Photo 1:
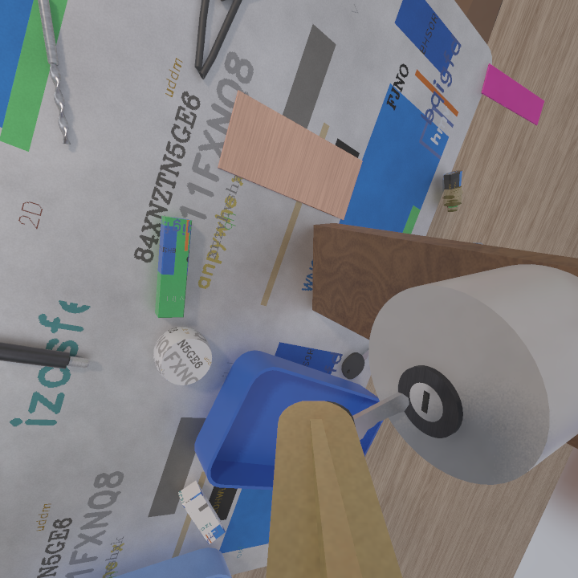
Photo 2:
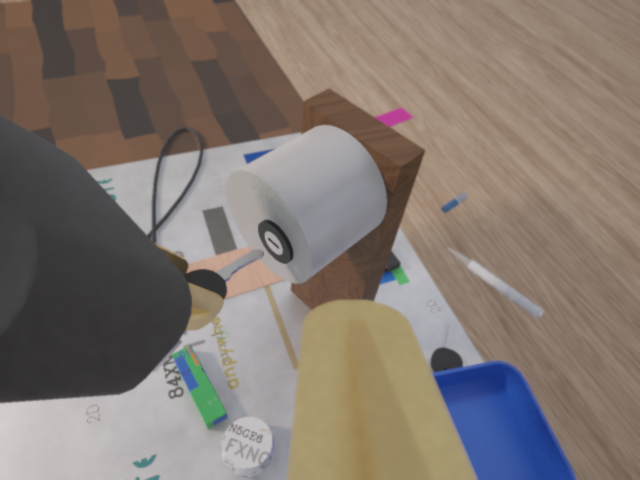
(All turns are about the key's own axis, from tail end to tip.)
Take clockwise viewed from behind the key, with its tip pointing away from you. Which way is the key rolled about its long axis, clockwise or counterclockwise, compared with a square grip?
Counterclockwise
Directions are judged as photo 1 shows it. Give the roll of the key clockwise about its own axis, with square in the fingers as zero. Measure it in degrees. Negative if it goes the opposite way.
-13.1
